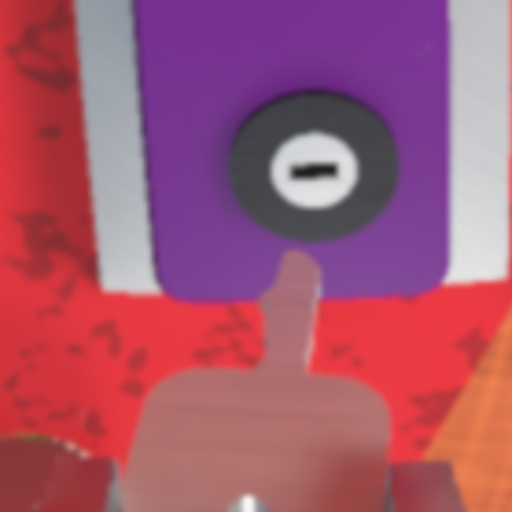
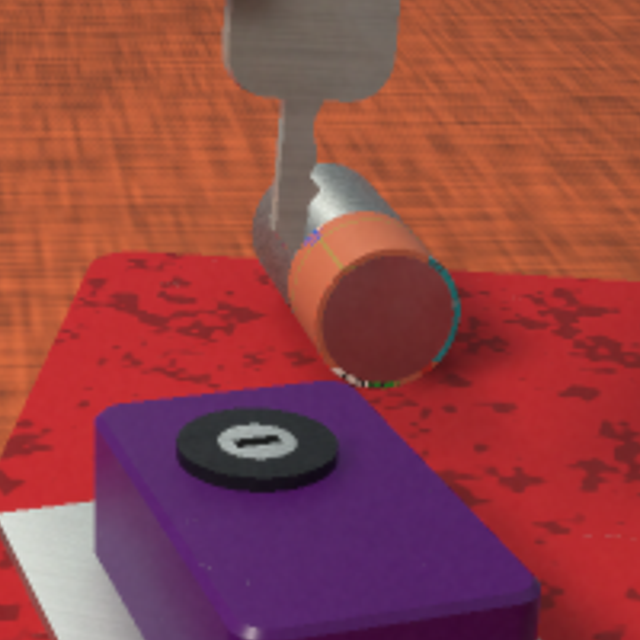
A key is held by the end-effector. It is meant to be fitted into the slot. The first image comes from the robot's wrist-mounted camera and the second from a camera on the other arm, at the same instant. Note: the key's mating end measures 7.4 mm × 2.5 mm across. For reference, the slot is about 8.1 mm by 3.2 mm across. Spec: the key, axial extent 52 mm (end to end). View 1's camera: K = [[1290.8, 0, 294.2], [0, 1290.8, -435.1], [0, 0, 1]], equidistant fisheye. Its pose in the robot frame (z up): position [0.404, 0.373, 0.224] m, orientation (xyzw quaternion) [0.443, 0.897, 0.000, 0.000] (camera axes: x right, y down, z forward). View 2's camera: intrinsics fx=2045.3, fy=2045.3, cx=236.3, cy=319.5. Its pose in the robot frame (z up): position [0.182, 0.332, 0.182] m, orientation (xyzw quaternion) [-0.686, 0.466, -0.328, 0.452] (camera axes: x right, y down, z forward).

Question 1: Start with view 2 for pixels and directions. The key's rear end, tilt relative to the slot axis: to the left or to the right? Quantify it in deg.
2.5° right

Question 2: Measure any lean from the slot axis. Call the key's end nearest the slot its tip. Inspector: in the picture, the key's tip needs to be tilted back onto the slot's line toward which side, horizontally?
Right

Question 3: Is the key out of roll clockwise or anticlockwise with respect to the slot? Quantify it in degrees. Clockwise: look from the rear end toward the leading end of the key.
2.2° clockwise

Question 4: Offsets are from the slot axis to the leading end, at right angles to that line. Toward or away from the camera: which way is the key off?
Toward the camera

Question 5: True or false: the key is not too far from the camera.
True

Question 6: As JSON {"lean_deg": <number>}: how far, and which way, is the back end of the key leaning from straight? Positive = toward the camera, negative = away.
{"lean_deg": -10.8}

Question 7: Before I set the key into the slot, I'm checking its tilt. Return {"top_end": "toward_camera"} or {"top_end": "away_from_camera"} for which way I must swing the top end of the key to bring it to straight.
{"top_end": "toward_camera"}
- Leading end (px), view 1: [294, 257]
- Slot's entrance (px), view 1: [314, 171]
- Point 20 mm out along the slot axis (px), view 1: [316, 230]
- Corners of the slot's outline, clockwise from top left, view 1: [288, 163], [339, 161], [339, 178], [289, 180]
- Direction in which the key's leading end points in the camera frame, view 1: [0.10, -0.16, 0.98]
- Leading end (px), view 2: [292, 248]
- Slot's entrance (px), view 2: [257, 441]
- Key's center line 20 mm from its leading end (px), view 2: [303, 125]
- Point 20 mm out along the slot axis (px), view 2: [261, 332]
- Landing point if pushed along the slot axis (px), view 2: [284, 451]
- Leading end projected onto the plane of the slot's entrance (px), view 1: [294, 144]
